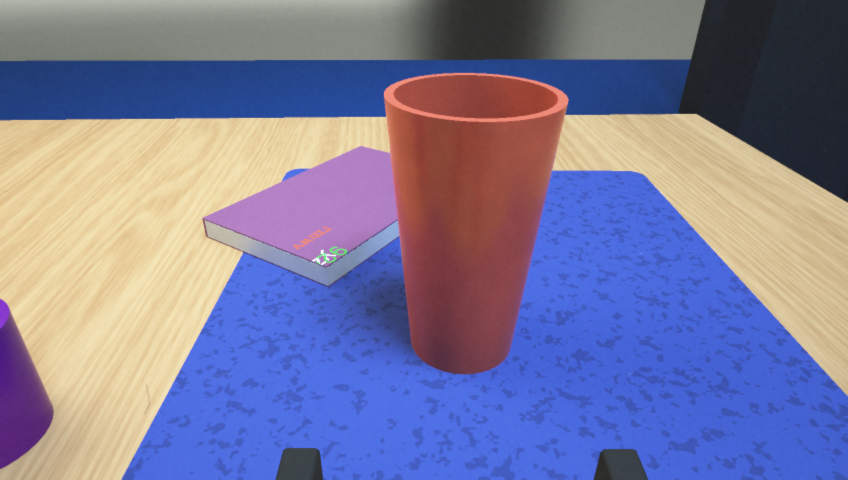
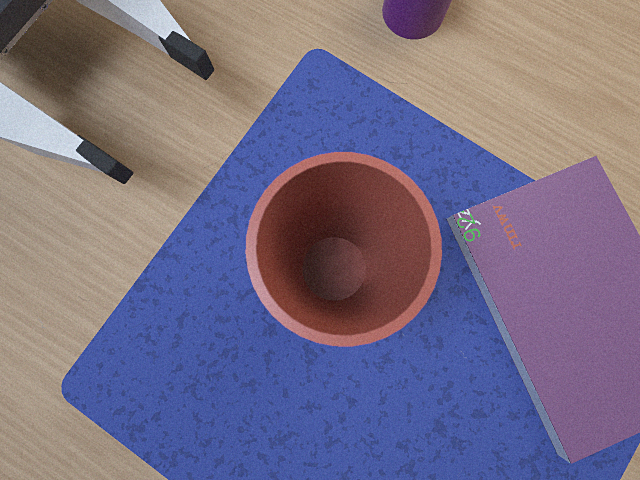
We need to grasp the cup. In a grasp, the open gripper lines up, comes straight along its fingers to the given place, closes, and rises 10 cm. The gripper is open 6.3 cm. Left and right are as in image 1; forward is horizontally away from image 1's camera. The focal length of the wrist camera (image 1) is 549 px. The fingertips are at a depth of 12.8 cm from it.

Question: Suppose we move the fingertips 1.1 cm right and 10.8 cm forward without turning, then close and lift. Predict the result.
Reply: It's held firmly, and lifts cleanly.
